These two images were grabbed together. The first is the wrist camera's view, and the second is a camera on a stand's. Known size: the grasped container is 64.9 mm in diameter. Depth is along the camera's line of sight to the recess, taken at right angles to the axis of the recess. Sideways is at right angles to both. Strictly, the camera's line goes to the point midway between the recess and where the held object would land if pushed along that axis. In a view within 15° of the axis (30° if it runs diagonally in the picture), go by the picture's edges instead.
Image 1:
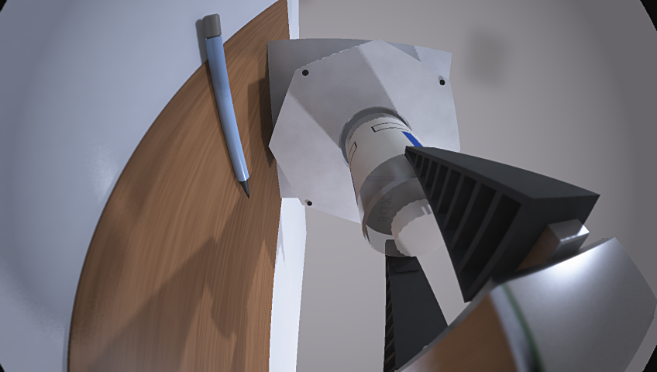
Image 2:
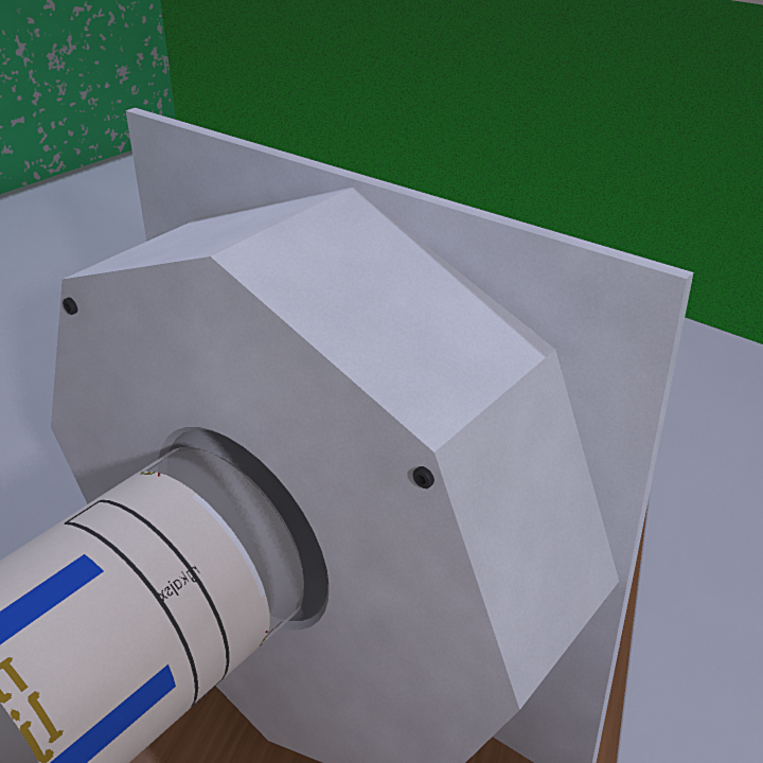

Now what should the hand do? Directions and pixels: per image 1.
It's lined up and straight, so push it straight in.
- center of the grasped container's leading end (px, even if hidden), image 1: [378, 144]
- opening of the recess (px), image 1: [377, 144]
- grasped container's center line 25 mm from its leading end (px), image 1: [384, 155]
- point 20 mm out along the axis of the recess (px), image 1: [381, 152]
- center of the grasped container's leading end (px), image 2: [232, 533]
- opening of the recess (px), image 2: [238, 531]
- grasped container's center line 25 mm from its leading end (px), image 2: [172, 578]
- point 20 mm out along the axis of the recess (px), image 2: [192, 567]
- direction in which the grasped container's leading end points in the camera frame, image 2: [0.61, -0.44, 0.66]
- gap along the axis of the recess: 2.3 mm
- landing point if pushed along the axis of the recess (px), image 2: [237, 529]
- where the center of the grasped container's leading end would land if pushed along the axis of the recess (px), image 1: [377, 143]

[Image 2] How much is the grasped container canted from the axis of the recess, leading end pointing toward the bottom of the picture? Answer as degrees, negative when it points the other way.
0
